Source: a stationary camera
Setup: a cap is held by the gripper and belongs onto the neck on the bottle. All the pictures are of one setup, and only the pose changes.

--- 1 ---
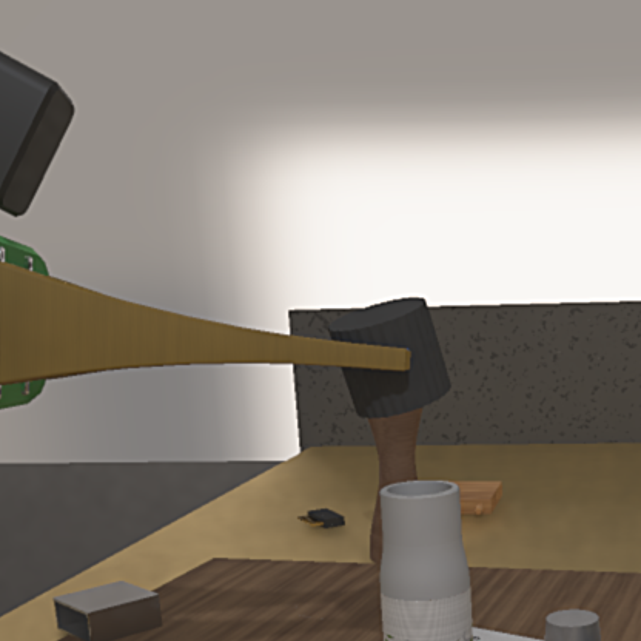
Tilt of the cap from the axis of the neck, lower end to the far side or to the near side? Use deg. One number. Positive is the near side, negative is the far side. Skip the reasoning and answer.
-9

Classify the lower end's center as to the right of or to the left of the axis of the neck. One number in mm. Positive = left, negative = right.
+3

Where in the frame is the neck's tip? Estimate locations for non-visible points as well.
(419, 488)

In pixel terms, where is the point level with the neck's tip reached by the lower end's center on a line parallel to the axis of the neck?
(409, 486)

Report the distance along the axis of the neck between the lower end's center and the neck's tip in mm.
30 mm

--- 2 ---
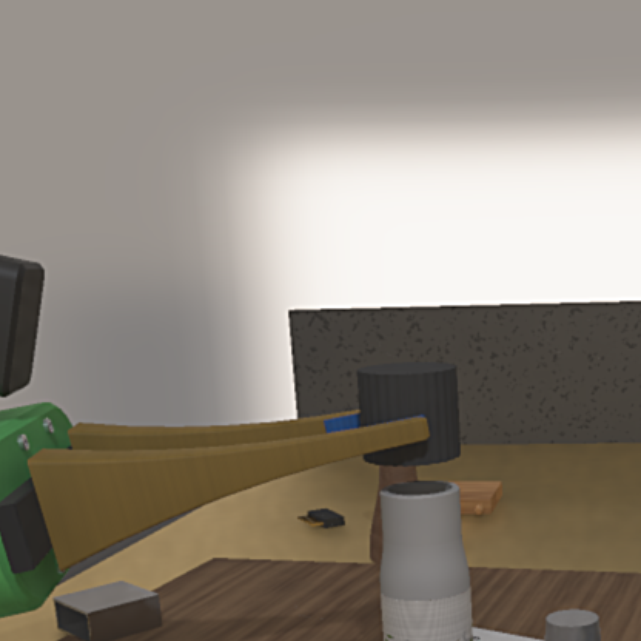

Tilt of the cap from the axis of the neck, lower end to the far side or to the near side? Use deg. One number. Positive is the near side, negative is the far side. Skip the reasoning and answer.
-1

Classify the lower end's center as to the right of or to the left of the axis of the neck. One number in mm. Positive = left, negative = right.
+2

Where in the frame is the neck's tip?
(419, 488)

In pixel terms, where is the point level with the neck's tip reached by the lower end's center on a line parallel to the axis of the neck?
(413, 486)

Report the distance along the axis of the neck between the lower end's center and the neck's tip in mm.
10 mm

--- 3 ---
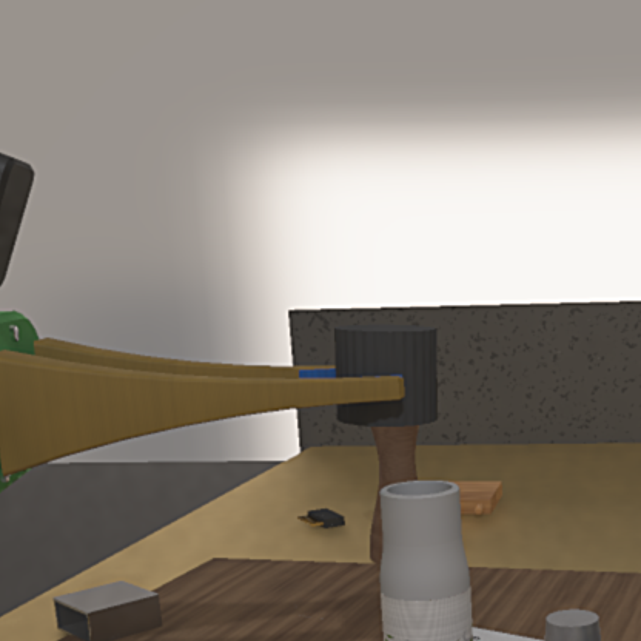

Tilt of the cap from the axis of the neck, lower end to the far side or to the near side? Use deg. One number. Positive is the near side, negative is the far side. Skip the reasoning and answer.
-1

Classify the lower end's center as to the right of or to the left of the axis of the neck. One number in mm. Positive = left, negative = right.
+9

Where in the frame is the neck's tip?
(419, 488)

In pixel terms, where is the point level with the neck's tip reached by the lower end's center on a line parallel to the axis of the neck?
(392, 489)

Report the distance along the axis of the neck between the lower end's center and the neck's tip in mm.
24 mm

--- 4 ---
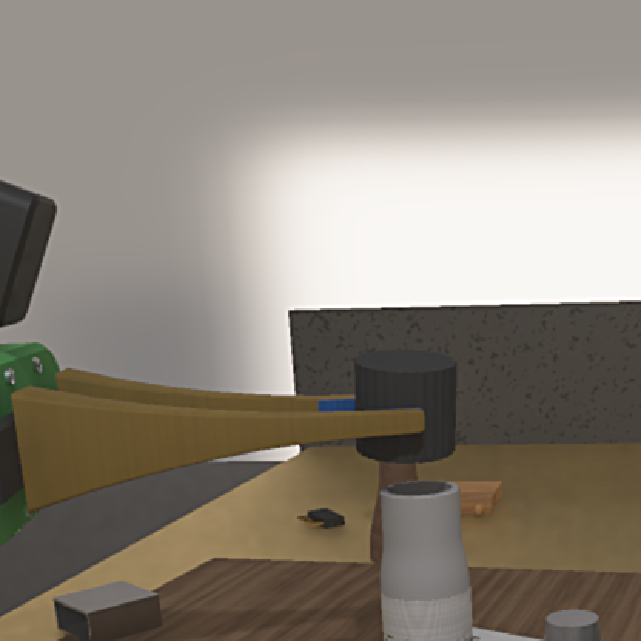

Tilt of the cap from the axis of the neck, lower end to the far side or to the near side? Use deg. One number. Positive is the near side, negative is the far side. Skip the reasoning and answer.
-8

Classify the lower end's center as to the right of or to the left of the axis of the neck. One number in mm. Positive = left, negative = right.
+4

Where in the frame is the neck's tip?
(419, 488)

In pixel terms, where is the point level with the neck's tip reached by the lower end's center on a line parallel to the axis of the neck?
(408, 488)

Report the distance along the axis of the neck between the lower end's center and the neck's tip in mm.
14 mm

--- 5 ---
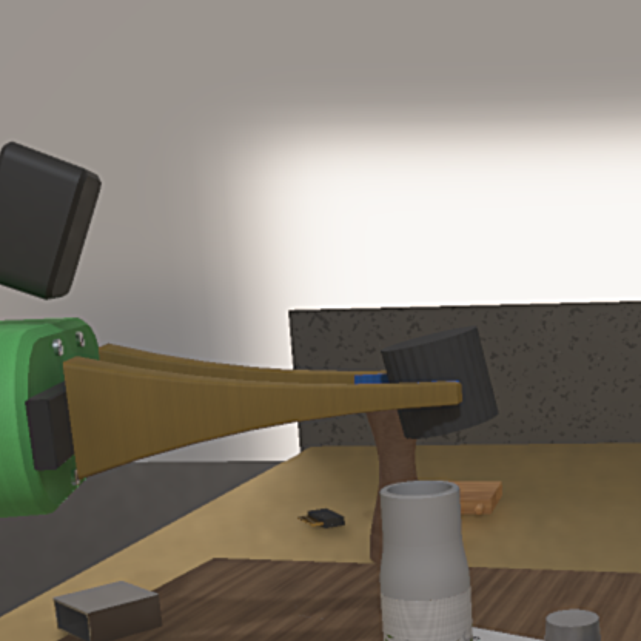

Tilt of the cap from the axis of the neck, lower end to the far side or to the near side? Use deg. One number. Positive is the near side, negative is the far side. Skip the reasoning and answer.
-1

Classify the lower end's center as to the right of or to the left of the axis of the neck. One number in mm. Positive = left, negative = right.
-12

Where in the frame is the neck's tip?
(419, 488)

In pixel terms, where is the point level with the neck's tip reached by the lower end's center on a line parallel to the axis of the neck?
(454, 483)

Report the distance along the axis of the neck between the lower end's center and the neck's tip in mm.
20 mm

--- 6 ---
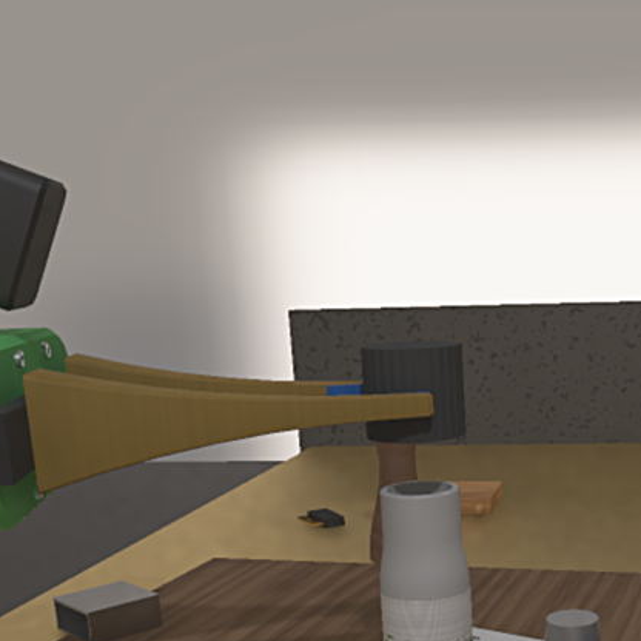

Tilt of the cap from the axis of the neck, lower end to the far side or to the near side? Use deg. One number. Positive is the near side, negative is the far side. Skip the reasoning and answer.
0

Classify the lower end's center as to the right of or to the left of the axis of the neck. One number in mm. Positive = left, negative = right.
0

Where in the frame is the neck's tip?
(419, 488)

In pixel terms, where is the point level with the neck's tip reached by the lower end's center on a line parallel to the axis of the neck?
(419, 488)

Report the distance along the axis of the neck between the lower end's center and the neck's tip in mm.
18 mm

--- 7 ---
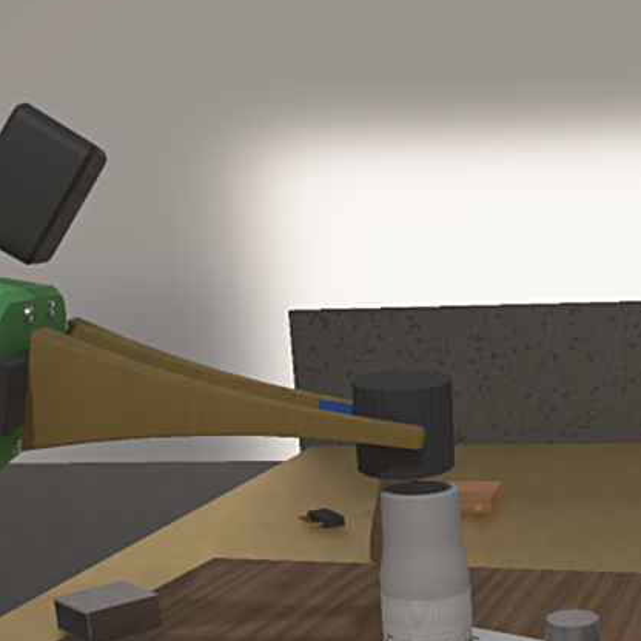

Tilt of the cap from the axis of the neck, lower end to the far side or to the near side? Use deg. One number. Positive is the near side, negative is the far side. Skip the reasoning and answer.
-6

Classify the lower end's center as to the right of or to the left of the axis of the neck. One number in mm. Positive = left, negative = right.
+4

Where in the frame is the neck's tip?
(419, 488)

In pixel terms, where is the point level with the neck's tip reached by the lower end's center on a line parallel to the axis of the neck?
(407, 485)

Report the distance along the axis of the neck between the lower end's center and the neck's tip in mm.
7 mm
